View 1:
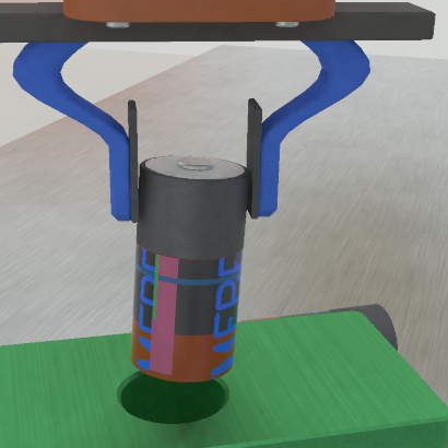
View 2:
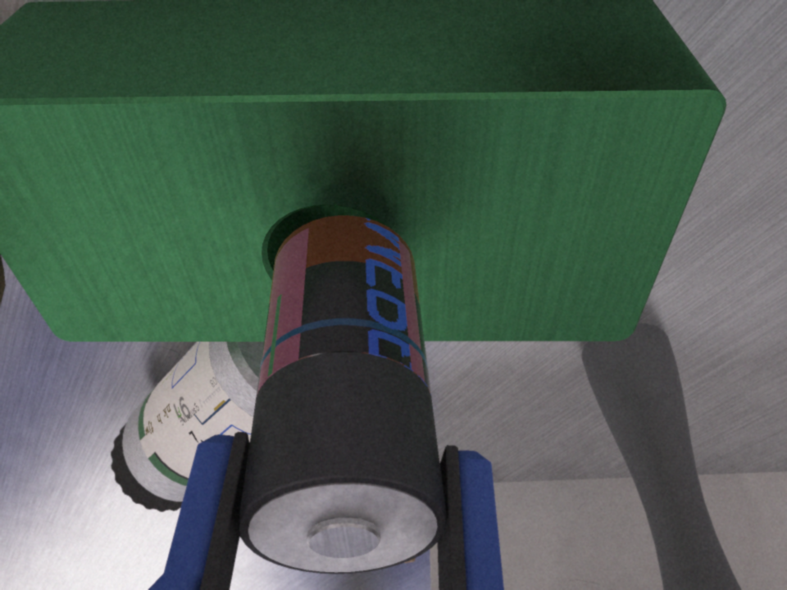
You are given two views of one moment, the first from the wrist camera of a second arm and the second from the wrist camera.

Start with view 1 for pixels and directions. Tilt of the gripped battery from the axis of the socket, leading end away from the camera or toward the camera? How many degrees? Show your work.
If it were straight, the gripped battery would be seen about 61° from end-on
It's seen about 65° from end-on
Its back end leans 65 - 61 = 4° away from the camera, so its leading end points toward the camera
Final answer: Toward, 4 degrees
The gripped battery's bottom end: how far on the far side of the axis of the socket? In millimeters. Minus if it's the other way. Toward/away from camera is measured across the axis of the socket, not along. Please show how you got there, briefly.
View 1: leading end at (182, 360), socket at (173, 392)
View 2: leading end at (345, 271), socket at (333, 261)
Let g be the gap along the axis, d the offset away from view 1's camera, and s the offset to the right in view 1
s ≈ 2.3 mm
In view 1 it looks 8.0 mm out along the axis: 0.86 g + 0.52 d = 8.0
In view 2 it looks 1.6 mm out along the axis: 0.69 g - 0.73 d + 0.01 s = 1.6
Solving: g = 6.8 mm, d = 4.2 mm
Final answer: 4.2
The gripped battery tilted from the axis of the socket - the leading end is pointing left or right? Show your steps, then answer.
Leading end at (182, 360)
50 mm back along its center line: (195, 166)
If it were straight, that would be at (182, 169)
The difference has a component of 13.0 px right
At about 4.29 px/mm, that's 13.0 / 4.29 = 3.0 mm
Its back end leans asin(3.0 / 50) = 3° that way, so its leading end points left
Final answer: Left
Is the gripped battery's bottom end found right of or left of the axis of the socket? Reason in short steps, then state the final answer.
Leading end at (182, 360), socket at (173, 392)
Gap along the axis ≈ 6.8 mm
Pushed straight in, it lands at (182, 383)
Its miss has a component of 9.0 px right
Scale that way ≈ 3.95 px/mm
Offset = 9.0 / 3.95 = 2.3 mm
Final answer: Right
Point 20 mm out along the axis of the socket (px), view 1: (172, 320)
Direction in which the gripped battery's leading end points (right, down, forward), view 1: [-0.07, 0.95, 0.31]
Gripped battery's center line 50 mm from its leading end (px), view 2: (343, 532)
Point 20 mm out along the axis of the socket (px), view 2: (323, 339)
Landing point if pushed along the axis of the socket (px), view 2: (347, 247)
